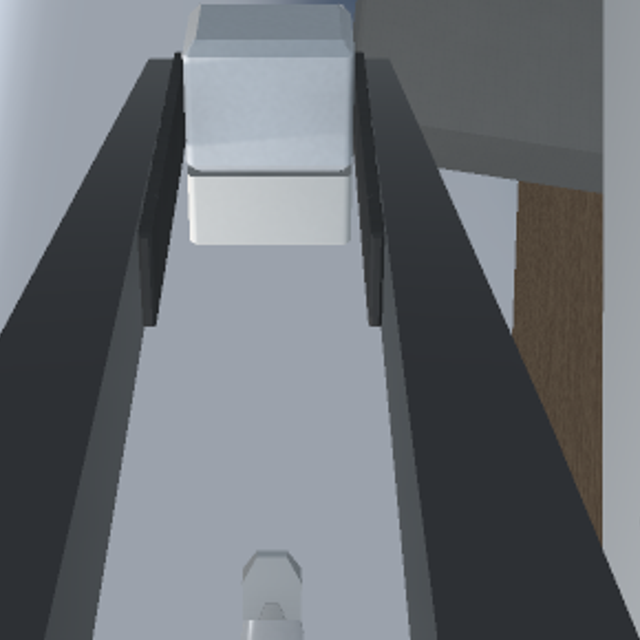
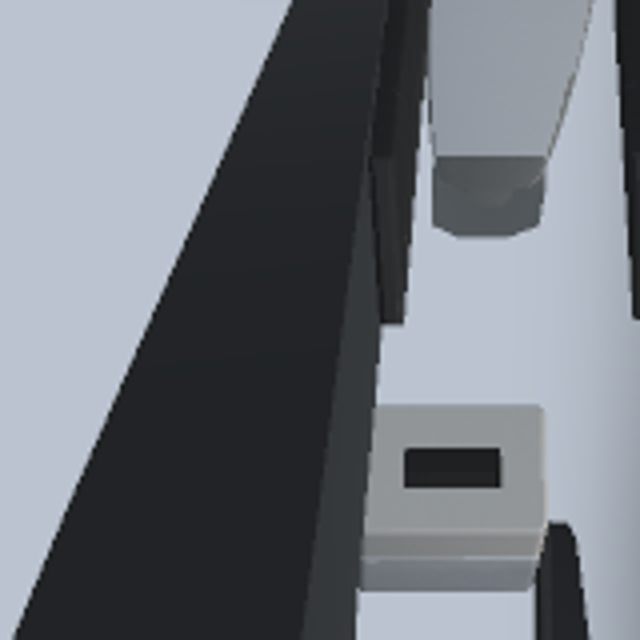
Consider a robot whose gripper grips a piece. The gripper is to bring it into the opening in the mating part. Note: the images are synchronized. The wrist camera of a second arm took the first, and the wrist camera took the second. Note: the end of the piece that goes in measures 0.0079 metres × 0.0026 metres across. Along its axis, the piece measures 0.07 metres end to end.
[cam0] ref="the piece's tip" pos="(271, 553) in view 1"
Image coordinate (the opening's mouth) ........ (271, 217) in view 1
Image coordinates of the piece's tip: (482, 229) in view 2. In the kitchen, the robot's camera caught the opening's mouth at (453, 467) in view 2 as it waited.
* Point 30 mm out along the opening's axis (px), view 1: (273, 427)
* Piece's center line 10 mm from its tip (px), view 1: (272, 609)
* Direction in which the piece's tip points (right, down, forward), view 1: [0.00, -0.89, -0.45]
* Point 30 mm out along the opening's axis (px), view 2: (465, 363)
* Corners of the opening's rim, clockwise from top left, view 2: (405, 448), (500, 448), (501, 487), (404, 487)
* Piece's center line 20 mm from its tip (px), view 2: (496, 118)
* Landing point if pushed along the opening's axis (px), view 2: (457, 440)
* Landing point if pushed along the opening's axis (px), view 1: (268, 205)
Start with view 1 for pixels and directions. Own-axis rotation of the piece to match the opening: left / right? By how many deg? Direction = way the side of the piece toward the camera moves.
0°
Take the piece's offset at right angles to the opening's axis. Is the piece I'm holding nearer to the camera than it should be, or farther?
It's farther than it should be.
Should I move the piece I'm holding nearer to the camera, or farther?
I should move it nearer.
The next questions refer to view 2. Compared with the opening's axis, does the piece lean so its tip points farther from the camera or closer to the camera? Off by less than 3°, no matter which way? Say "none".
none
